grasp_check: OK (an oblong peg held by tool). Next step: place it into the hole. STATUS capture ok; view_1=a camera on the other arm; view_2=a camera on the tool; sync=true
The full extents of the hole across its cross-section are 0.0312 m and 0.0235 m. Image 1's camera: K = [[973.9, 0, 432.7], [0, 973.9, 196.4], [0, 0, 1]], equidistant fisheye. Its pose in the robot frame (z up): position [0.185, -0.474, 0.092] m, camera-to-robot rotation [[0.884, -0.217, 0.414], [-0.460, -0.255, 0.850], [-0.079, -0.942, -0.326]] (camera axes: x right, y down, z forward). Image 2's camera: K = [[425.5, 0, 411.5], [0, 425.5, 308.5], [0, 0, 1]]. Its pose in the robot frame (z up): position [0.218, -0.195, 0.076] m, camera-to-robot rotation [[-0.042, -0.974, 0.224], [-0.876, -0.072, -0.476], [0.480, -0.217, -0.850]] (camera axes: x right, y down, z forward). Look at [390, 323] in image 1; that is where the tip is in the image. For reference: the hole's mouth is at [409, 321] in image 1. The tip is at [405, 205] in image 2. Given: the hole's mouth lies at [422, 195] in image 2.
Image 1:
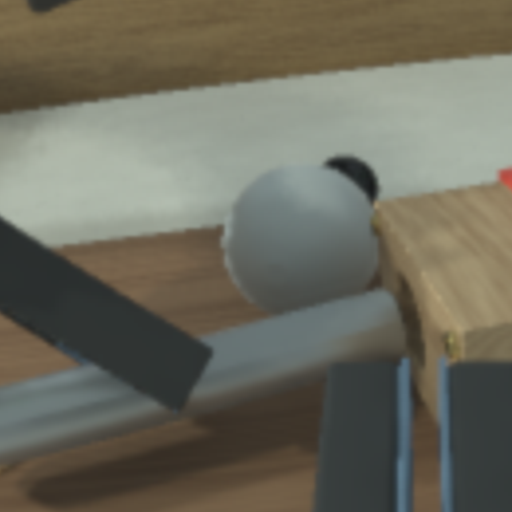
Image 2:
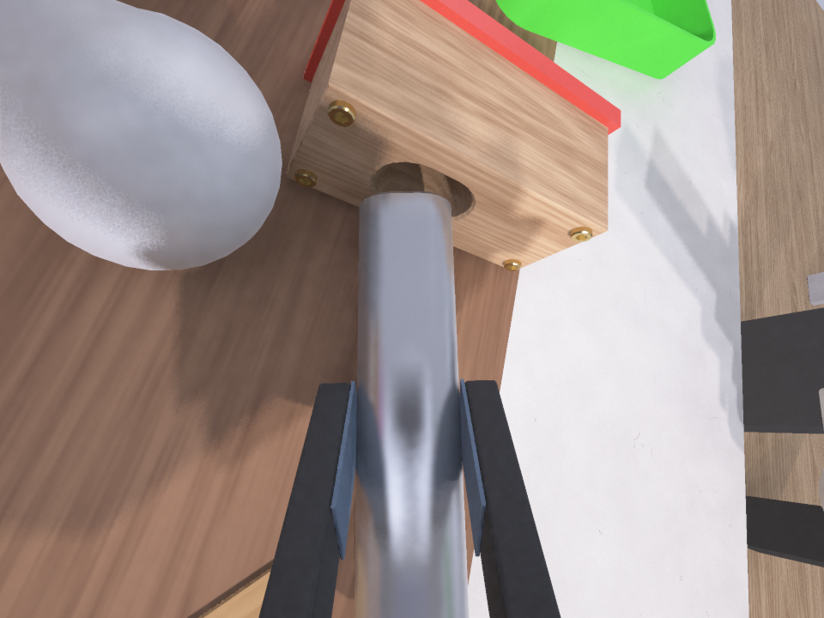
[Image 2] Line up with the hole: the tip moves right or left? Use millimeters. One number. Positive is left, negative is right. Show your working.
Tip at [405, 205], hole at [422, 195]
Gap along the axis ≈ 4.6 mm
Pushed straight in, it lands at [407, 192]
Its miss has a component of 15.5 px left
Scale that way ≈ 3.31 px/mm
Offset = 15.5 / 3.31 = 4.7 mm
So: -4.7
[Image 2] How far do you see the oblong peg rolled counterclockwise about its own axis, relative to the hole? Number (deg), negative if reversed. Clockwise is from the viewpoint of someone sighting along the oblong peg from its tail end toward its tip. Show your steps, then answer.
Across its tip, its midline runs from [363, 206] to [446, 205]
Matched to the hole, that would run from [366, 196] to [440, 214]
So it's rolled about 29° counterclockwise
So: 29
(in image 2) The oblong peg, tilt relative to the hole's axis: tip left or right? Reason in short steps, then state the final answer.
Tip at [405, 205]
50 mm back along its center line: [407, 374]
If it were straight, that would be at [376, 370]
The difference has a component of 32.3 px right
At about 3.77 px/mm, that's 32.3 / 3.77 = 8.6 mm
Its tail end leans asin(8.6 / 50) = 10° that way, so its tip points left
So: left
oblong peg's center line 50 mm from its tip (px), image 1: [215, 371]
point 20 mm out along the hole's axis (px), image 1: [337, 334]
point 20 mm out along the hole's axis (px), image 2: [413, 254]
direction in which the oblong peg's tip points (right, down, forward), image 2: [-0.02, -0.97, 0.24]
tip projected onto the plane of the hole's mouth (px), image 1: [406, 320]
